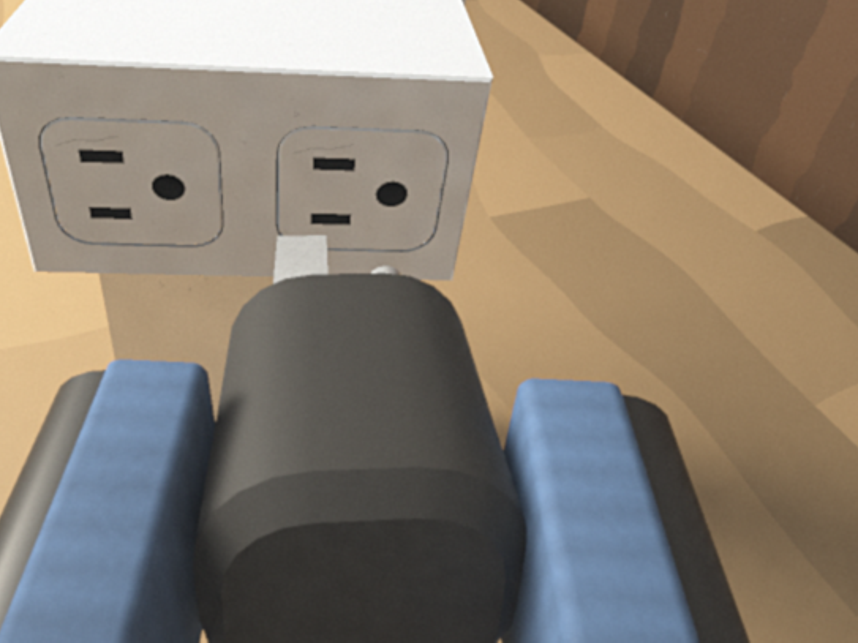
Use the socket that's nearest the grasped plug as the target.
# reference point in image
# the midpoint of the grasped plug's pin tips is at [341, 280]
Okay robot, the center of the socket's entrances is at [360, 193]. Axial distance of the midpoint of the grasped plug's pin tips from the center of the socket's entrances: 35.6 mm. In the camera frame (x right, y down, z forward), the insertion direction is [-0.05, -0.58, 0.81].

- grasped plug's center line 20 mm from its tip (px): [348, 380]
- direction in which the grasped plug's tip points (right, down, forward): [-0.06, -0.41, 0.91]
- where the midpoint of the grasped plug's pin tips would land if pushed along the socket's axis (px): [336, 136]
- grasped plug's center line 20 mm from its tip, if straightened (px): [345, 406]

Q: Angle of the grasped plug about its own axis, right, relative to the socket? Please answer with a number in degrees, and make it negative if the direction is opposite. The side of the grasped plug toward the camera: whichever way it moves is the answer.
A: -3

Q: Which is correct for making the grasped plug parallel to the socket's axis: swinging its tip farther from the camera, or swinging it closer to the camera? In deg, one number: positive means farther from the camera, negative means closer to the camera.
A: -11

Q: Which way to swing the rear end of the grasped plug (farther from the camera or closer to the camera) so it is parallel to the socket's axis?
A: farther

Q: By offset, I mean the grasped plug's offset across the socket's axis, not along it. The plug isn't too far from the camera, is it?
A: No, it isn't.

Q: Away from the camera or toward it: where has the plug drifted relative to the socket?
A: Toward it

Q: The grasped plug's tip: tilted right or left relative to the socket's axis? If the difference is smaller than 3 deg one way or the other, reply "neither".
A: neither
